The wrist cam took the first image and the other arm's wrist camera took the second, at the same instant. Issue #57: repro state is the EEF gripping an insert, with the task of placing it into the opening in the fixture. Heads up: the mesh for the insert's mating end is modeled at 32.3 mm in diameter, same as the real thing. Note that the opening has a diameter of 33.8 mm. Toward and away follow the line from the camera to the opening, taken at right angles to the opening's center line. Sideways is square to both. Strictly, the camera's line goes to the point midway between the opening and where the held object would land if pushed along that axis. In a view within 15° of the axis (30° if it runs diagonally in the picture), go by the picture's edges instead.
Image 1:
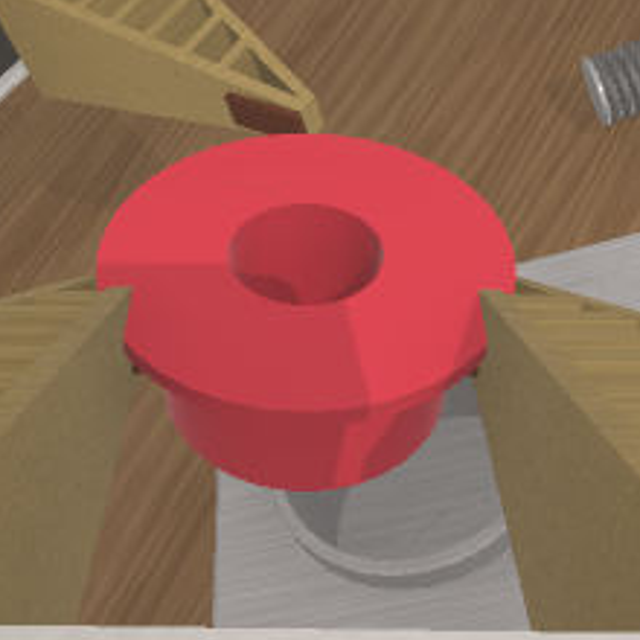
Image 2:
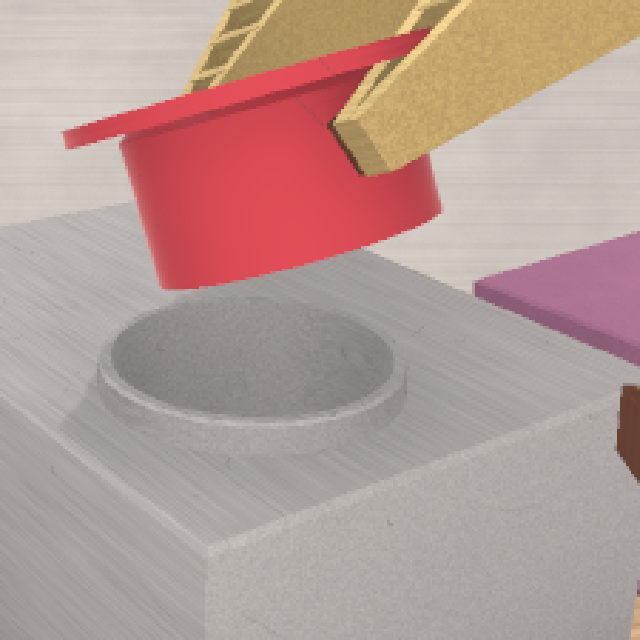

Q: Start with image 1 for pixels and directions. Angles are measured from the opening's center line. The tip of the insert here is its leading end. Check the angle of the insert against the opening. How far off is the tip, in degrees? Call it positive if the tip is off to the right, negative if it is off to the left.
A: -21.2°
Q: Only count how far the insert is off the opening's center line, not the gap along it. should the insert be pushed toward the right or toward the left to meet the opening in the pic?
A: toward the right
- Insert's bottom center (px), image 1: (304, 376)
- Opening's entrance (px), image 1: (405, 431)
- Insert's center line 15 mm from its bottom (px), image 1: (305, 280)
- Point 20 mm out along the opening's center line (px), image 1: (354, 336)
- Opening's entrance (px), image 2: (252, 353)
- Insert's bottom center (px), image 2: (299, 246)
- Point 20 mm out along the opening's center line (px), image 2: (257, 191)
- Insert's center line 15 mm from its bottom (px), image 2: (264, 114)
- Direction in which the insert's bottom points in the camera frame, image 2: [0.27, 0.95, 0.14]
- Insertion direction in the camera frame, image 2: [-0.02, 0.93, 0.37]
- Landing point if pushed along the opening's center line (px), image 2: (294, 374)
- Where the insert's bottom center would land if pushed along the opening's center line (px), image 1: (347, 446)
